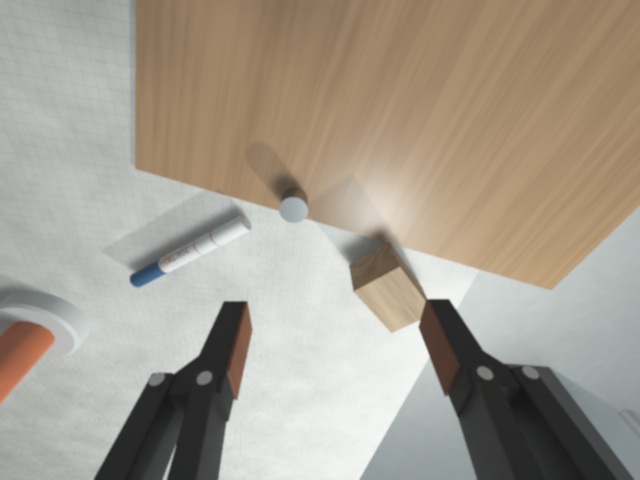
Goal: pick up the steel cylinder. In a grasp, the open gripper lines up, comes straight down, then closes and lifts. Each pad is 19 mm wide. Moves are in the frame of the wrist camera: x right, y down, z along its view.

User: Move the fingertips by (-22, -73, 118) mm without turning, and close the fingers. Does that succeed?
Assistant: Yes.

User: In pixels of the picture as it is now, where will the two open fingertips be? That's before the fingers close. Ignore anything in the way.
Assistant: (257, 194) and (347, 194)

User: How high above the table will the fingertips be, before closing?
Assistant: 10 mm
